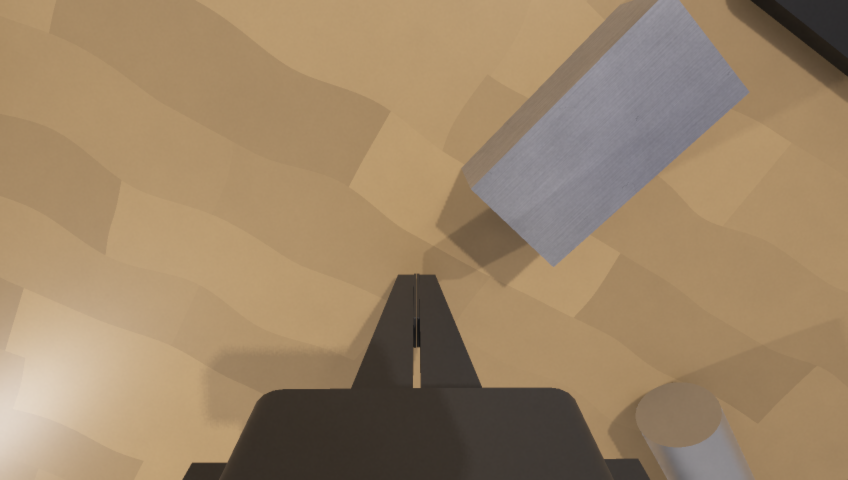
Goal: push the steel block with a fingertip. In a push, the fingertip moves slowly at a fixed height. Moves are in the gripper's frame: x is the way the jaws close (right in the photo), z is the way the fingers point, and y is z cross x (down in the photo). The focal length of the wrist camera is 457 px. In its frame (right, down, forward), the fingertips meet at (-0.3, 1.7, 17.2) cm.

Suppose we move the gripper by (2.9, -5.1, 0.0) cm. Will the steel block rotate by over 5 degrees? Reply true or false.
true
